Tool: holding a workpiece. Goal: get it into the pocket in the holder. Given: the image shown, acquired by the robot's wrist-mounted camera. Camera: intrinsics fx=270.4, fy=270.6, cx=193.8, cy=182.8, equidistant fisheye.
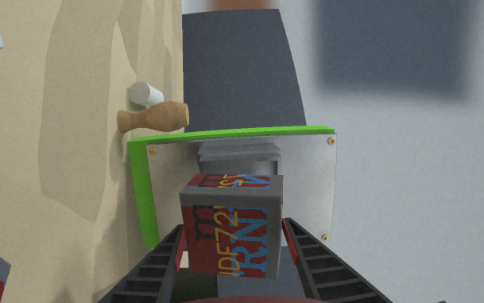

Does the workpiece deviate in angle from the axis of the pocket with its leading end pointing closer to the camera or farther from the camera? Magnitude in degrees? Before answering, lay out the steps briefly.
Leading end at [240, 213]
20 mm back along its center line: [232, 235]
If it were straight, that would be at [243, 232]
The difference has a component of 1.8 px farther from the camera
At about 2.09 px/mm, that's 1.8 / 2.09 = 0.9 mm
Its tail end leans asin(0.9 / 20) = 3° that way, so its leading end points closer to the camera
Answer: closer, 3°

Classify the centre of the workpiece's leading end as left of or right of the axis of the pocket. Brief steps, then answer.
Leading end at [240, 213], pocket at [242, 197]
Gap along the axis ≈ 37.0 mm
Pushed straight in, it lands at [237, 188]
Its miss has a component of 3.5 px left
Scale that way ≈ 1.62 px/mm
Offset = 3.5 / 1.62 = 2.2 mm
Answer: left

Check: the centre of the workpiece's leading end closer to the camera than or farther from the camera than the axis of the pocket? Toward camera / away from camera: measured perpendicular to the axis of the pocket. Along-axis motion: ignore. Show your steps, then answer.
Leading end at [240, 213], pocket at [242, 197]
Gap along the axis ≈ 37.0 mm
Pushed straight in, it lands at [237, 188]
Its miss has a component of 10.0 px closer to the camera
Scale that way ≈ 1.53 px/mm
Offset = 10.0 / 1.53 = 6.5 mm
Answer: closer

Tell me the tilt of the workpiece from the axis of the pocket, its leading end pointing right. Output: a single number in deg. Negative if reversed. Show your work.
Leading end at [240, 213]
20 mm back along its center line: [232, 235]
If it were straight, that would be at [243, 232]
The difference has a component of 11.8 px left
At about 2.39 px/mm, that's 11.8 / 2.39 = 4.9 mm
Its tail end leans asin(4.9 / 20) = 14° that way, so its leading end points right
Answer: 14

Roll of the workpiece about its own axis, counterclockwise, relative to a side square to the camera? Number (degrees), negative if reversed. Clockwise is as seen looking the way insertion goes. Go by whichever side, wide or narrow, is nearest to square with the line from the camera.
20

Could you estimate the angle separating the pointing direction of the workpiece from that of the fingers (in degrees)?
13°

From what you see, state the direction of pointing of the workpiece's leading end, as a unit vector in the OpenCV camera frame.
[0.33, -0.38, 0.87]
